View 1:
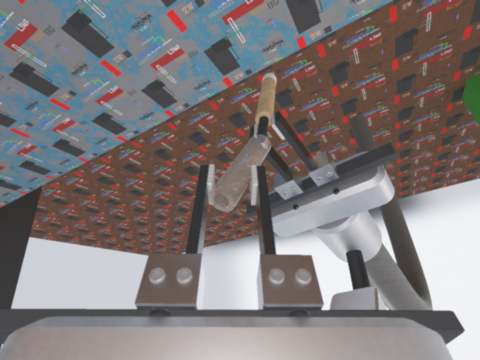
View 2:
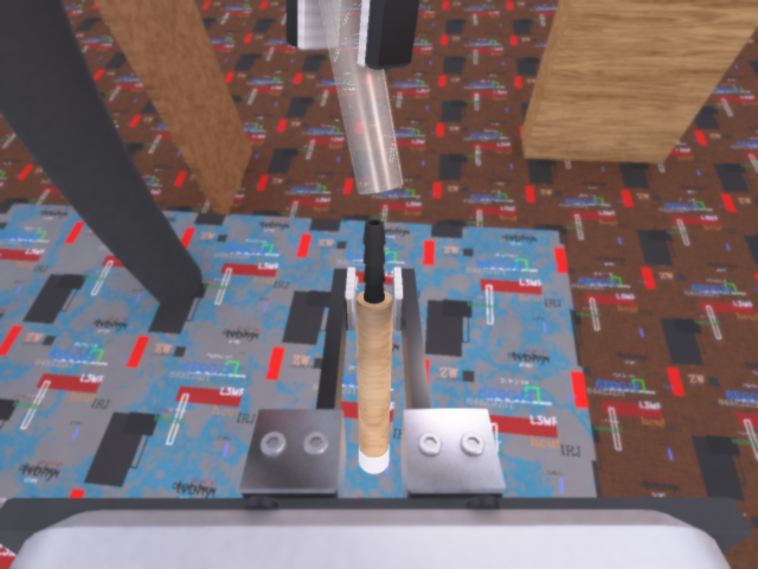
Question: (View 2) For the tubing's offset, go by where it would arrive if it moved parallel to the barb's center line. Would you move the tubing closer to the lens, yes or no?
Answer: Yes
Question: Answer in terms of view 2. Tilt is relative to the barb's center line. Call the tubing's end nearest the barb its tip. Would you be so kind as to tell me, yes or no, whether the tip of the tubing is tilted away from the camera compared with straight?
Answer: No
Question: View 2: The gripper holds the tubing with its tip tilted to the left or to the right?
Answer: The tip is tilted to the right.
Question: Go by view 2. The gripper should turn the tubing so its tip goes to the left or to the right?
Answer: So the tip goes to the left.
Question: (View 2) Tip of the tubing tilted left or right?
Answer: Right
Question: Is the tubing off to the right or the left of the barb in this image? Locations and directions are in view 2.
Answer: The right
